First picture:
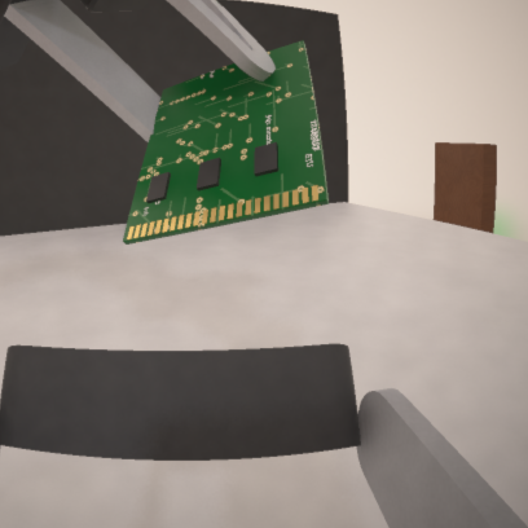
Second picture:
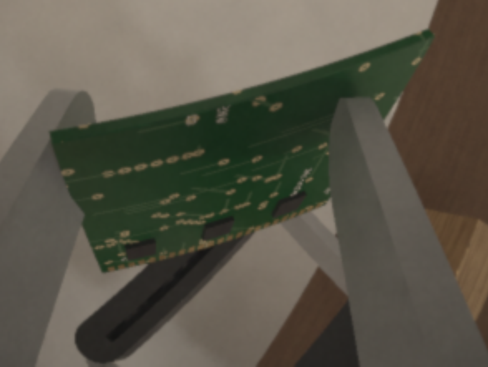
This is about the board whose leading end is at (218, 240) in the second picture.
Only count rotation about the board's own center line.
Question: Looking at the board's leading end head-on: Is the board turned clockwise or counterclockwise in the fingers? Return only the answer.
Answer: clockwise

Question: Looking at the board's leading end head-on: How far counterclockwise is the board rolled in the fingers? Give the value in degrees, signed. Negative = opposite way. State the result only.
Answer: -23

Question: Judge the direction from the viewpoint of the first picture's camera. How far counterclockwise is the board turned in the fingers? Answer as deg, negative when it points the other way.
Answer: -23

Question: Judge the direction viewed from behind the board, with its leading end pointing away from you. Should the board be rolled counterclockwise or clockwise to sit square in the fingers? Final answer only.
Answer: clockwise
